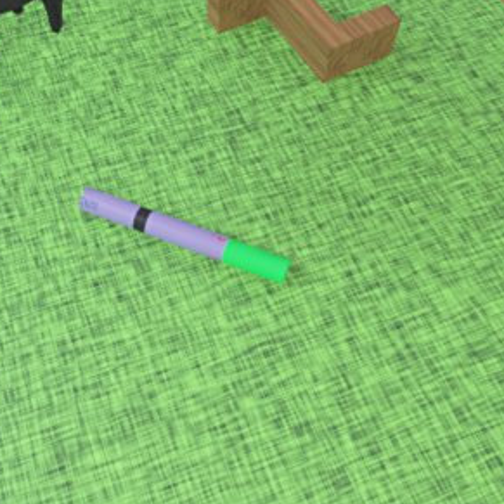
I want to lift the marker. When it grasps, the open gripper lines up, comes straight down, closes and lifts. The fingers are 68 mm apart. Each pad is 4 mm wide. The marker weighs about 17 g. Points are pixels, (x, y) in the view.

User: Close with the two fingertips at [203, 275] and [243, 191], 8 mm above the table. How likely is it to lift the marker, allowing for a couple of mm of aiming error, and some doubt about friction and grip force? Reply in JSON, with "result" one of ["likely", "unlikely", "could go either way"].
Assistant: {"result": "could go either way"}
